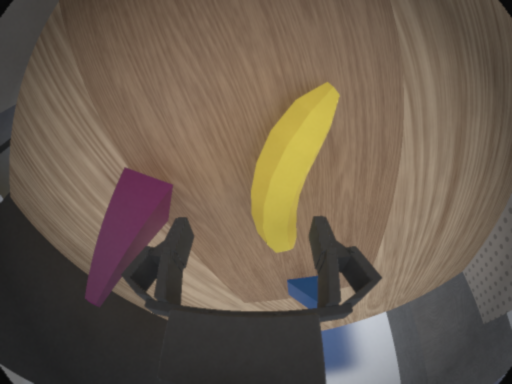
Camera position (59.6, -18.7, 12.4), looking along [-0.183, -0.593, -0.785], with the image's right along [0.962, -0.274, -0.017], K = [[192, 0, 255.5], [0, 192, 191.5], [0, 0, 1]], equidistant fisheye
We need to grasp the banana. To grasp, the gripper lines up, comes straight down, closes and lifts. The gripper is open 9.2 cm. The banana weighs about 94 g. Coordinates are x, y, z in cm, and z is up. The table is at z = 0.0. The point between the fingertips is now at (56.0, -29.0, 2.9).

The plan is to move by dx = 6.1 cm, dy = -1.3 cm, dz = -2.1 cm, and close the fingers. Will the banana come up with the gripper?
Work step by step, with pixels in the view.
Open fingertips: (270, 206) and (369, 203)
Their height above the table: 0.8 cm
Way in: a finger hits the banana at (270, 217).
Answer: No

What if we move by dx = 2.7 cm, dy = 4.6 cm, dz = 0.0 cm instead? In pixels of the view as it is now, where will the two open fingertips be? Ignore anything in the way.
(193, 170) and (345, 168)

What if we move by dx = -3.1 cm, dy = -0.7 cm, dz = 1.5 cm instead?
(160, 250) and (273, 255)

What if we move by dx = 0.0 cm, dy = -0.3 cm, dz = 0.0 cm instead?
(193, 229) and (310, 228)

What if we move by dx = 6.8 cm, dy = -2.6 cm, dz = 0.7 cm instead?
(284, 242) and (386, 233)
